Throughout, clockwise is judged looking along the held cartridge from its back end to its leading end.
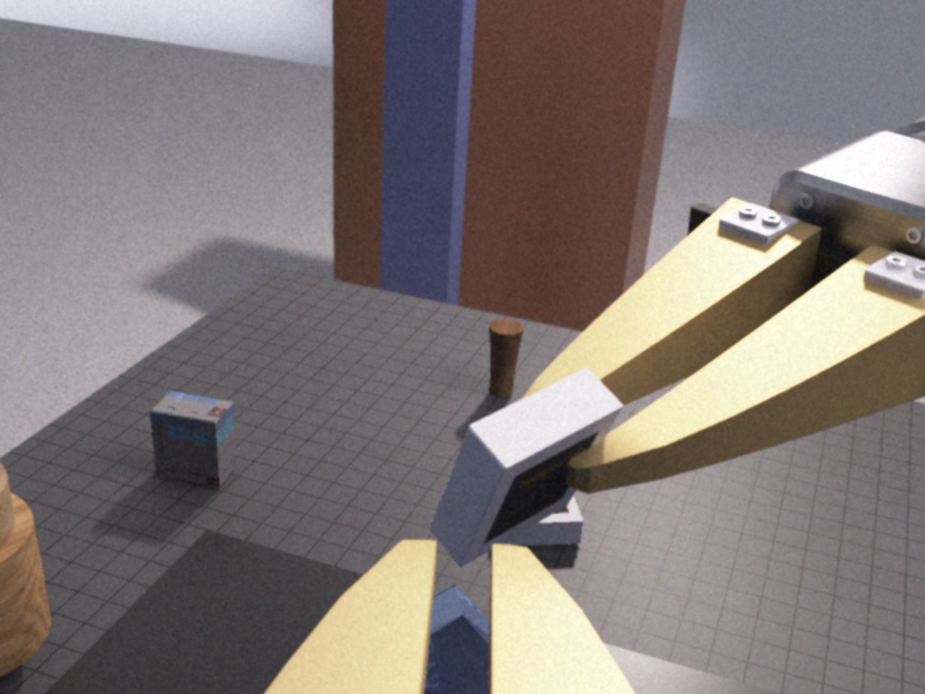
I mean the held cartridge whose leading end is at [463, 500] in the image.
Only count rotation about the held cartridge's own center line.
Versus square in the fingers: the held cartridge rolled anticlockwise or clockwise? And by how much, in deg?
22 degrees anticlockwise
